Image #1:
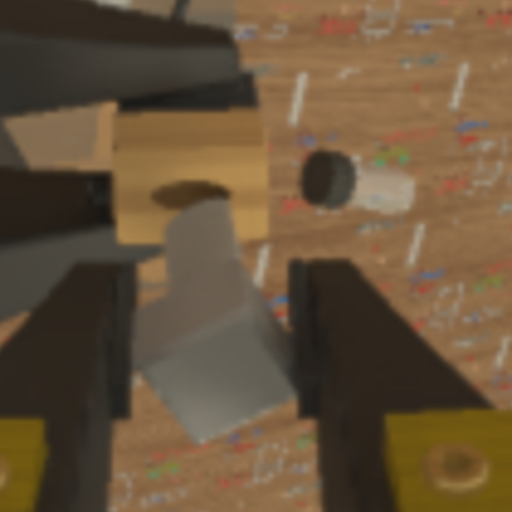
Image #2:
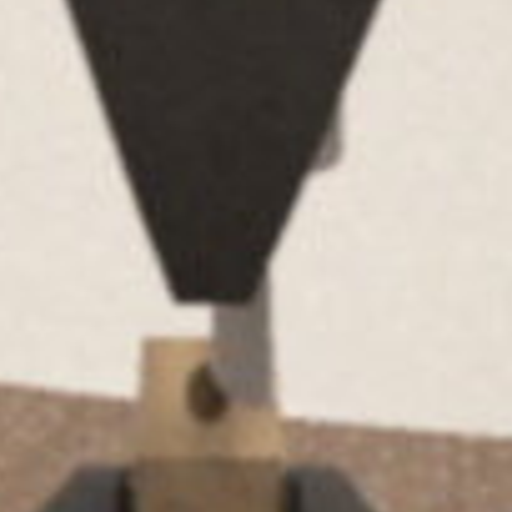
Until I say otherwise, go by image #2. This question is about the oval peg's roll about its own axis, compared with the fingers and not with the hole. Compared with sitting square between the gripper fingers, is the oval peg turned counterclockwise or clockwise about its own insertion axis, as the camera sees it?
Counterclockwise
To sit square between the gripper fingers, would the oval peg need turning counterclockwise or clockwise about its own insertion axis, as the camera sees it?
Clockwise
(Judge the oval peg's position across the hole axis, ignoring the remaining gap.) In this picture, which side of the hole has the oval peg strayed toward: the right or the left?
It has strayed toward the right.
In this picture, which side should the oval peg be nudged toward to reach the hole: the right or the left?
It should be nudged toward the left.
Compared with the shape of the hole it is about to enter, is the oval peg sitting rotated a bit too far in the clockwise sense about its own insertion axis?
No
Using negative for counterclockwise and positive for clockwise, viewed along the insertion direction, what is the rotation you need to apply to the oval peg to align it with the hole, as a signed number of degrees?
+29°
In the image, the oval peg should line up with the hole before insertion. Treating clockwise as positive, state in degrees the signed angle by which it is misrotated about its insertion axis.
-29°
